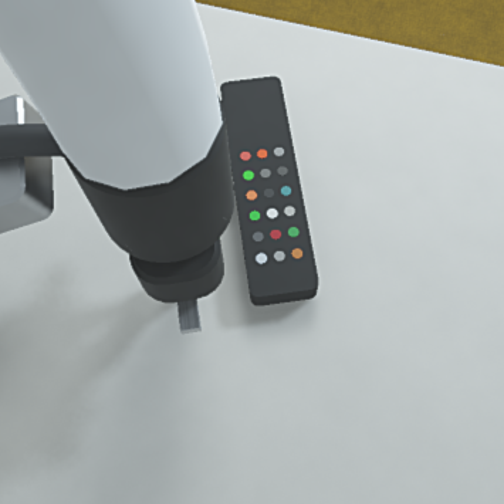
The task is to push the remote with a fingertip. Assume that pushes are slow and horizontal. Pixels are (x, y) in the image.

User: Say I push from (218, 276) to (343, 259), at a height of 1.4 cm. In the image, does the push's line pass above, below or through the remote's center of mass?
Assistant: Below it

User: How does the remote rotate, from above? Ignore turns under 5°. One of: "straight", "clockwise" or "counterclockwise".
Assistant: counterclockwise
